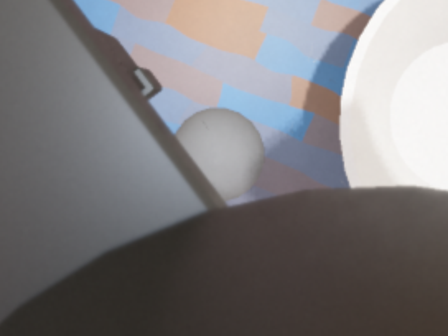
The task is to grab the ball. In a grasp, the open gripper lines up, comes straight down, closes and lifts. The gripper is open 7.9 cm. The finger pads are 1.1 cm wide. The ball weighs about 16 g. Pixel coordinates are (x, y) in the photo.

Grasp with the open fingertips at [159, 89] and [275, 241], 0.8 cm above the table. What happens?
It's held firmly, and lifts cleanly.
